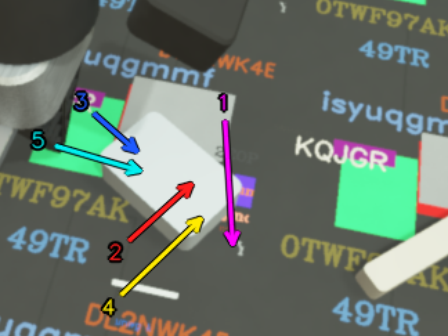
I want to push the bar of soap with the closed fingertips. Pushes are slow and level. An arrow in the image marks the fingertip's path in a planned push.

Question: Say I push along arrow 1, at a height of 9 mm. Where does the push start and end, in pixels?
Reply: From [225, 121] to [232, 243]

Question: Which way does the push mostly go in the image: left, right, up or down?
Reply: down

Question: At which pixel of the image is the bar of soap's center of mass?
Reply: [169, 180]

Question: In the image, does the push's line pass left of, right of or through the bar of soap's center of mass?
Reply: Right of it

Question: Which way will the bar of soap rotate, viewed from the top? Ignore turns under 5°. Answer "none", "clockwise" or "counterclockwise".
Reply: clockwise
